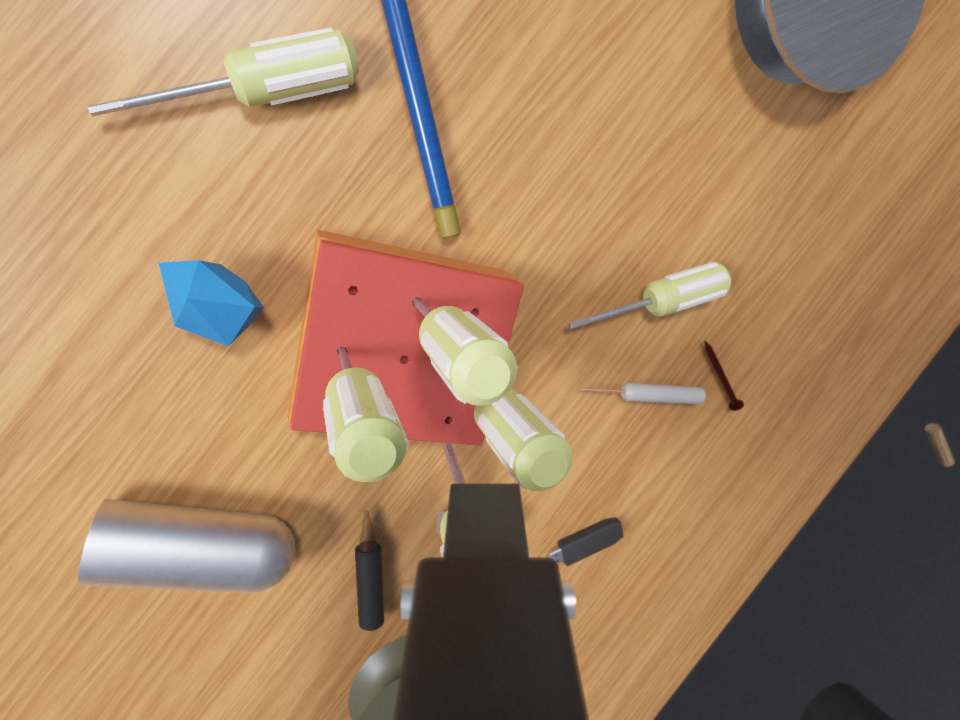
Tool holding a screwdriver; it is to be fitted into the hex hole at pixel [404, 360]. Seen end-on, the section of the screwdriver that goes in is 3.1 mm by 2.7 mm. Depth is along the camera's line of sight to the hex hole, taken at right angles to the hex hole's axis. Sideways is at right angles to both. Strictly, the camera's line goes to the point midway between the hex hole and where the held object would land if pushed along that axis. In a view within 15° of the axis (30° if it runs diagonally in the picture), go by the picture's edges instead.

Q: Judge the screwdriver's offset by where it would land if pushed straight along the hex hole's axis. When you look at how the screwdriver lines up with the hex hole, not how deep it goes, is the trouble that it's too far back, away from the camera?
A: Yes
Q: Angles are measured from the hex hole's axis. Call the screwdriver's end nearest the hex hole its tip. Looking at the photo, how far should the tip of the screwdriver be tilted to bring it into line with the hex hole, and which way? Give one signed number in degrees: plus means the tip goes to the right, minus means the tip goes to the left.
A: -5°
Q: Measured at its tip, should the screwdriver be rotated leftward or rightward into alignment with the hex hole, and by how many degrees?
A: Leftward, 5°
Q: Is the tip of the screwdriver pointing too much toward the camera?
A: No
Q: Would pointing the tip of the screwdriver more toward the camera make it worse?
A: No
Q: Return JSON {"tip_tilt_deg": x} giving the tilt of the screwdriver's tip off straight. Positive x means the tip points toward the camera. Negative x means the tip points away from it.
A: {"tip_tilt_deg": -6}
